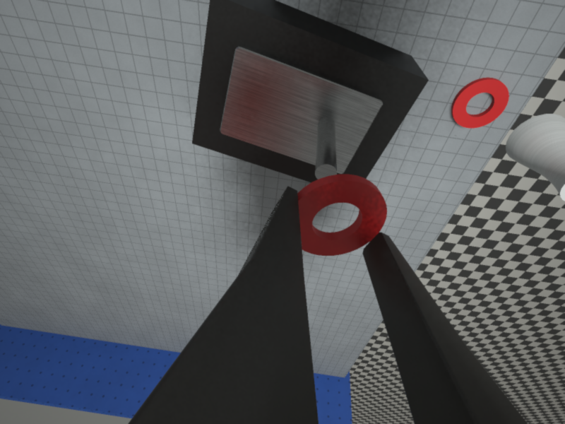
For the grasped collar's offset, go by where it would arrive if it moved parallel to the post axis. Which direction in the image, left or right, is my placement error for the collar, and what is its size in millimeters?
Right, 4.0 mm
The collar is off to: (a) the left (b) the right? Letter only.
b
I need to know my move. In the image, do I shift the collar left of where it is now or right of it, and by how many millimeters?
Left of it, 4.0 mm
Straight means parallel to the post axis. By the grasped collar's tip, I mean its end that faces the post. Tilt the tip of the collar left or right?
Right
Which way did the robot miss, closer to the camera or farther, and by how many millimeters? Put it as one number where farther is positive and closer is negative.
-12.4 mm
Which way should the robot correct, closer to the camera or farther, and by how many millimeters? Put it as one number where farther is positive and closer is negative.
+12.4 mm
